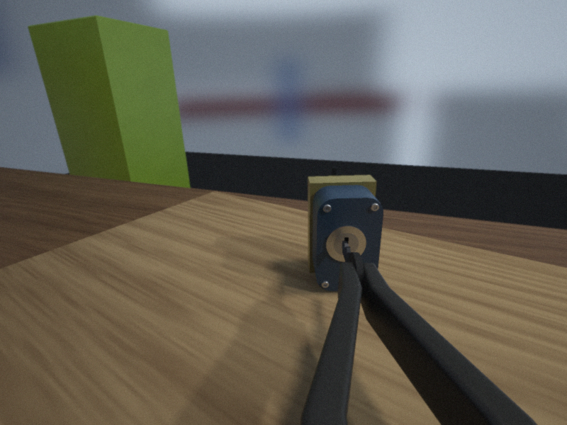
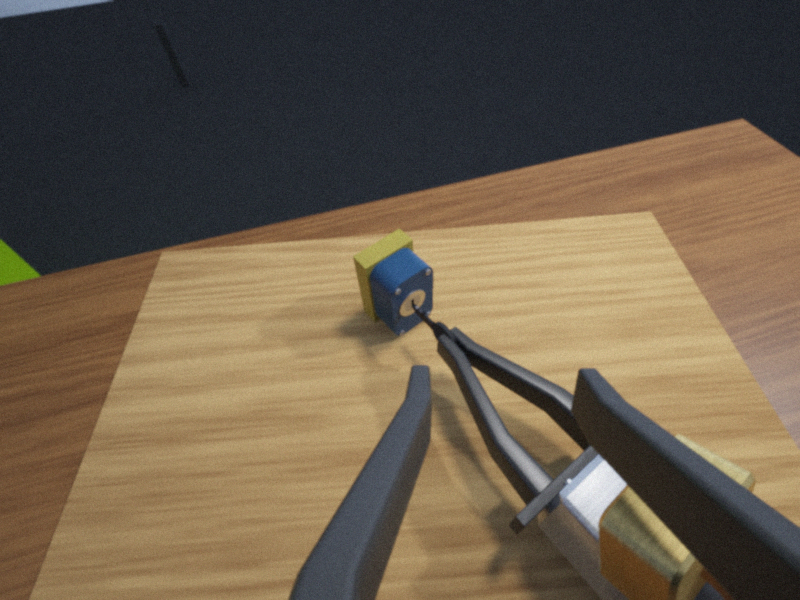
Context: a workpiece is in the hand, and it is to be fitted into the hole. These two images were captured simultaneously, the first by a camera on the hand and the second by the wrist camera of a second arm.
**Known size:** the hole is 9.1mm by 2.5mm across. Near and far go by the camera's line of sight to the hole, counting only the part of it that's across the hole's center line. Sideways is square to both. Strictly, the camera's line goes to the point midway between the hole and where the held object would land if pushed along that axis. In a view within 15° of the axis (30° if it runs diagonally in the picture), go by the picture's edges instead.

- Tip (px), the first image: (343, 243)
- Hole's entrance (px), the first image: (346, 244)
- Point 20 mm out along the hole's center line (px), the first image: (353, 262)
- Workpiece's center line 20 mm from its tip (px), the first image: (350, 261)
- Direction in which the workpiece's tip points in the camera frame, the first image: [0.02, -0.37, 0.93]
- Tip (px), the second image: (413, 305)
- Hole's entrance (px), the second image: (412, 303)
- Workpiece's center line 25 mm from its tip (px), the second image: (436, 328)
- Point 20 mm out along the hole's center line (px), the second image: (431, 320)
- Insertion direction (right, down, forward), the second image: [-0.62, -0.60, 0.50]
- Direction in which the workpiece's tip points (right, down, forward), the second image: [-0.60, -0.61, 0.51]
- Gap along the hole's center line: 0.0036 m
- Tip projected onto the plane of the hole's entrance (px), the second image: (410, 302)
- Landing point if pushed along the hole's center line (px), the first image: (342, 240)

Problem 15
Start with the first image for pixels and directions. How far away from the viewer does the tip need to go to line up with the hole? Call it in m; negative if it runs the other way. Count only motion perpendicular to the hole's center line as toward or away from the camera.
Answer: 0.0034

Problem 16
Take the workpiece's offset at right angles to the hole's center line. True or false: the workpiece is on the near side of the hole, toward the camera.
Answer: True
